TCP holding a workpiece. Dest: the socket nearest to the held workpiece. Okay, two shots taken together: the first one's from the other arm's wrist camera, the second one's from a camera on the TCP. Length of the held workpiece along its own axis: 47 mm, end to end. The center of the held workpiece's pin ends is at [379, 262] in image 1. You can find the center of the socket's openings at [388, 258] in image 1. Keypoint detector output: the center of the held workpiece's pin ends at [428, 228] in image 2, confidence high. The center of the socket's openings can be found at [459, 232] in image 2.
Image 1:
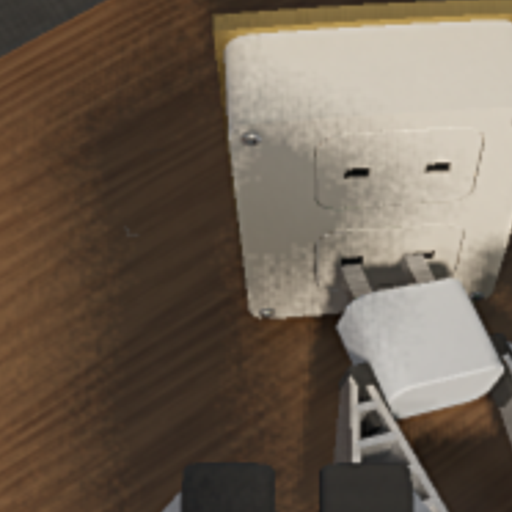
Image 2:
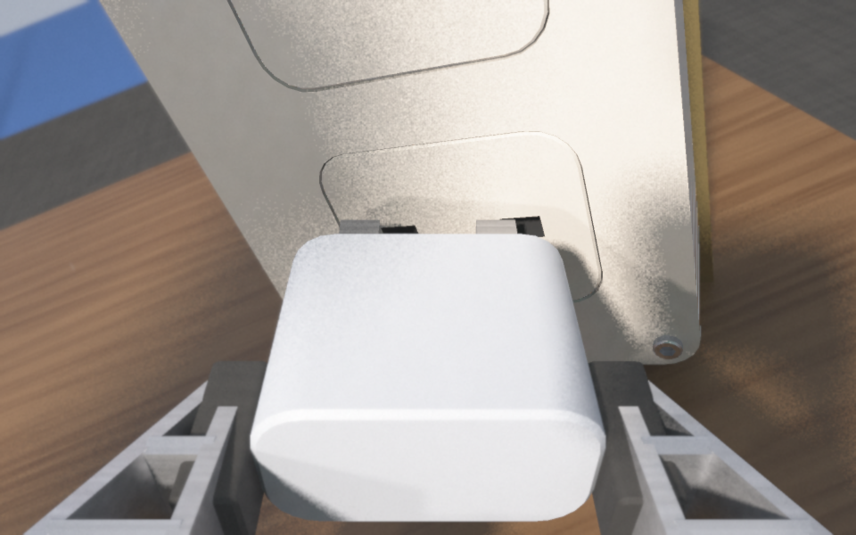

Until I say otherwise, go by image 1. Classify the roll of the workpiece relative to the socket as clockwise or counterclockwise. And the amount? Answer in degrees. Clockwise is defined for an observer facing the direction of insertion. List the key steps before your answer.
Across its tip, its midline runs from [338, 269] to [419, 255]
Matched to the socket, that would run from [335, 277] to [422, 248]
So it's rolled about 17° clockwise
Answer: clockwise, 17°
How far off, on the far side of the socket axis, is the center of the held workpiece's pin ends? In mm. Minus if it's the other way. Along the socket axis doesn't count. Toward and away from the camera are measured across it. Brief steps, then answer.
Image 1: tip at [379, 262], socket at [388, 258]
Image 2: tip at [428, 228], socket at [459, 232]
Let g be the gap along the axis, d the offset away from image 1's camera, and s the offset to the right in image 1
s ≈ -2.8 mm
In image 1 it looks 1.0 mm out along the axis: 0.87 g + 0.49 d = 1.0
In image 2 it looks -5.2 mm across the axis (right is positive): 0.61 d + 0.79 s = -5.2
Solving: g = 3.9 mm, d = -4.9 mm
Answer: -4.9
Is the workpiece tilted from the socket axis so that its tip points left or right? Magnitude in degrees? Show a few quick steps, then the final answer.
Tip at [379, 262]
30 mm back along its center line: [419, 346]
If it were straight, that would be at [391, 352]
The difference has a component of 28.6 px right
At about 3.45 px/mm, that's 28.6 / 3.45 = 8.3 mm
Its tail end leans asin(8.3 / 30) = 16° that way, so its tip points left
Answer: left, 16°
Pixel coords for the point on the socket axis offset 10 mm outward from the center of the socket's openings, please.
[392, 286]
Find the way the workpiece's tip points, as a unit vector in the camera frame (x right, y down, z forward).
[-0.35, -0.83, 0.44]
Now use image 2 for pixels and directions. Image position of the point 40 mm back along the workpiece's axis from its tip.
[428, 426]
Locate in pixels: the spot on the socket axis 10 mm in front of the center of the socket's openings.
[445, 272]
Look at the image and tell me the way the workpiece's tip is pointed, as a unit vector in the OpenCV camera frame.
[0.00, -0.64, 0.77]
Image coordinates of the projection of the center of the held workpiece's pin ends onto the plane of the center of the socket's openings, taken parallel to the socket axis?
[434, 213]
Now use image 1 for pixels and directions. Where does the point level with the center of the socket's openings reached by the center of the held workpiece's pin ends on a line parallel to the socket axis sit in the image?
[377, 251]
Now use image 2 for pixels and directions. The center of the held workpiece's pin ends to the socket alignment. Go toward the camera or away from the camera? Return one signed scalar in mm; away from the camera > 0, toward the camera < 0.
1.9
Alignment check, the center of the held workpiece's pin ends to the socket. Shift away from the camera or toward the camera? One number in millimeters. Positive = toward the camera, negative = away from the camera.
-1.9
